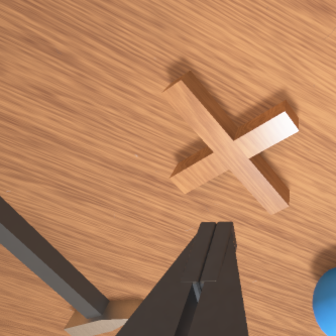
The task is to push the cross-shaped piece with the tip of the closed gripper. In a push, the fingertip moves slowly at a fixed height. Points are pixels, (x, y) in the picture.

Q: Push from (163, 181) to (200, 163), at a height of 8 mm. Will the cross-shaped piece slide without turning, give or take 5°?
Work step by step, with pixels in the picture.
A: In the picture, it goes mostly right.
The center of mass is at (233, 148).
The push's line passes through the center of mass.
Pushing right, through the center of mass, slides it with almost no turn.
Answer: Yes.
